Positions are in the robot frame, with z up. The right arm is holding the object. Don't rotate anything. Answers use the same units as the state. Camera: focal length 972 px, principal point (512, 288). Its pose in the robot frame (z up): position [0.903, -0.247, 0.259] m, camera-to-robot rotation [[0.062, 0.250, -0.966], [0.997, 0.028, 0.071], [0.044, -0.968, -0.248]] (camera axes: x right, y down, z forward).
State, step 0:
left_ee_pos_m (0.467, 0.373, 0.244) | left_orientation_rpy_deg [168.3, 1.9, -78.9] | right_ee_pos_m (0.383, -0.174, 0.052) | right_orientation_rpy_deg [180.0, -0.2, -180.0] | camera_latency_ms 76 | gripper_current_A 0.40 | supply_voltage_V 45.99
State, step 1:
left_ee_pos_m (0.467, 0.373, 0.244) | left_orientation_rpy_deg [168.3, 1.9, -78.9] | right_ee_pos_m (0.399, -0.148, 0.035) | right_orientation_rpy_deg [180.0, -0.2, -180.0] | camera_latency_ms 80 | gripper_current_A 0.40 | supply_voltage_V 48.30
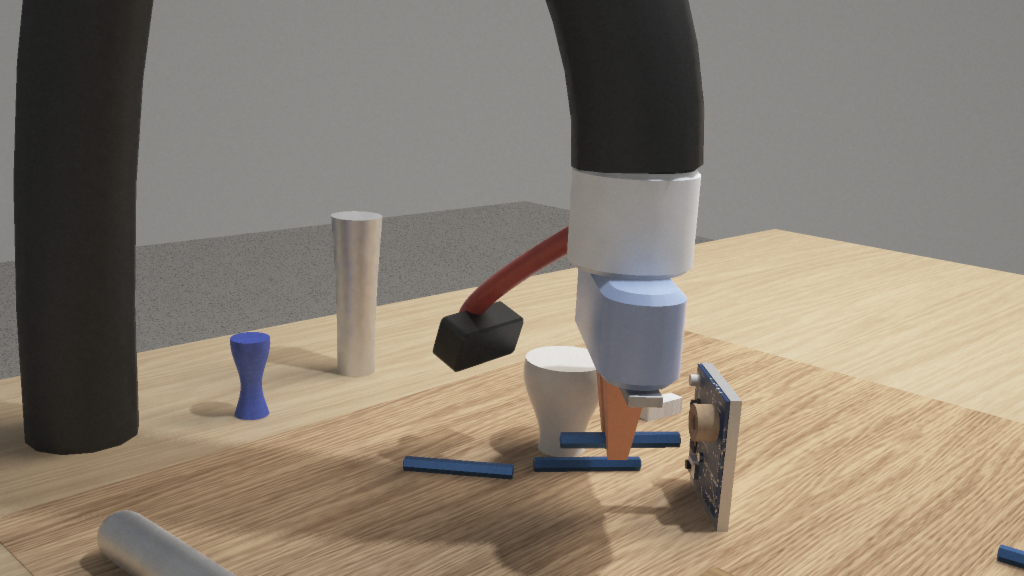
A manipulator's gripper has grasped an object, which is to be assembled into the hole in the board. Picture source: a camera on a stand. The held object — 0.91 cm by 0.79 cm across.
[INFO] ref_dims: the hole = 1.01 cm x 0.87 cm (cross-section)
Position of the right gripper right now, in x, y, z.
(0.399, -0.148, 0.035)

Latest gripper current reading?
0.40 A
